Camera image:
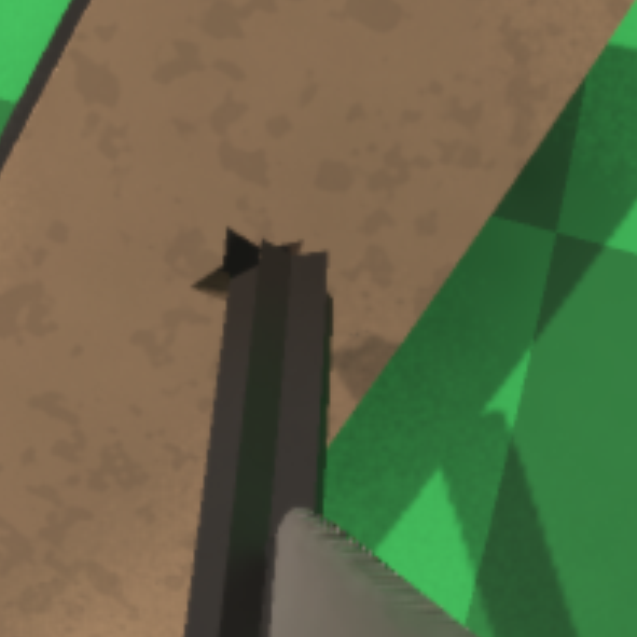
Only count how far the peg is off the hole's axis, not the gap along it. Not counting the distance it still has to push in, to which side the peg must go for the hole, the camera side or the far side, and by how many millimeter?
To the far side, 4.7 mm.

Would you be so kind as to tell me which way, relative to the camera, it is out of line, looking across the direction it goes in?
Toward the camera

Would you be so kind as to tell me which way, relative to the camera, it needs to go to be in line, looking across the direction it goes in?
Away from the camera

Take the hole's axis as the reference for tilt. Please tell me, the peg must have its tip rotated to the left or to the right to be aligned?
To the left.

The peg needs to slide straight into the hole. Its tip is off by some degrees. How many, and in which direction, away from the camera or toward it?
16 degrees, toward the camera.

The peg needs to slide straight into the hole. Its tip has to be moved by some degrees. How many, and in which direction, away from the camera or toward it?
16 degrees, away from the camera.

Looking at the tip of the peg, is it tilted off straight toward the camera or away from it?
Toward

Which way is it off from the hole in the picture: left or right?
Right

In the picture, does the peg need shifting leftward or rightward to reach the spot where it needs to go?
It needs shifting leftward.
